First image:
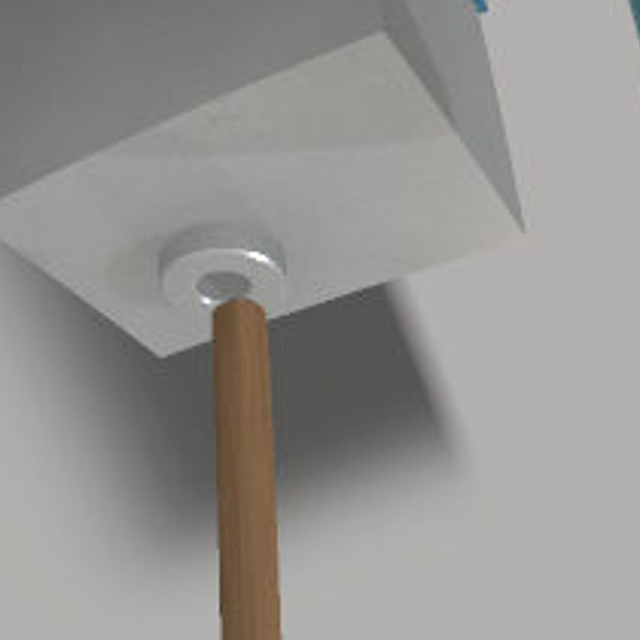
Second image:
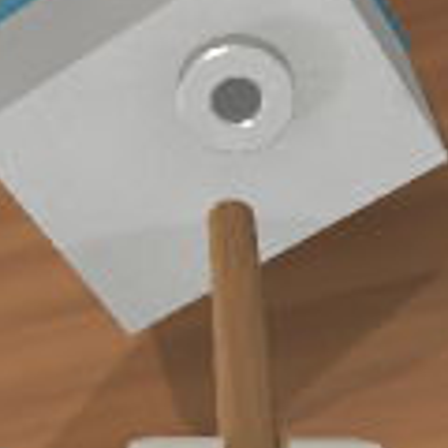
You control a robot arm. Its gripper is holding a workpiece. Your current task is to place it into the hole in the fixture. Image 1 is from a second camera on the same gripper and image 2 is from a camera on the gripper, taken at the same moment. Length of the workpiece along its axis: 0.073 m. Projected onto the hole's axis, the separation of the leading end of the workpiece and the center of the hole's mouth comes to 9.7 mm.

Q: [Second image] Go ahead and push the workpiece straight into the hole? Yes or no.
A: No. Move the workpiece 2.0 mm to the right and 9.8 mm toward the viewer. Then guide it straight in.
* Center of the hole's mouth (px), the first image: [222, 288]
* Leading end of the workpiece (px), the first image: [238, 310]
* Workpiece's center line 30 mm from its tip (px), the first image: [249, 594]
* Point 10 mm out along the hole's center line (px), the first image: [225, 365]
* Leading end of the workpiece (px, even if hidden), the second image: [231, 217]
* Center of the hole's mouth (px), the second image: [237, 102]
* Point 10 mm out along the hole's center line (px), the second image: [241, 139]
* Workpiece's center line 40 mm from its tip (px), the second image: [248, 431]
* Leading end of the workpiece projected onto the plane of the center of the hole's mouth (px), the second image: [227, 177]
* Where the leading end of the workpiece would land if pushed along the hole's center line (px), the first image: [235, 233]
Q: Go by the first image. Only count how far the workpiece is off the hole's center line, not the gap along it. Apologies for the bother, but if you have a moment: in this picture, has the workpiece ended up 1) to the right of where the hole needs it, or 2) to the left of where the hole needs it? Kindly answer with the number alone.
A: 1
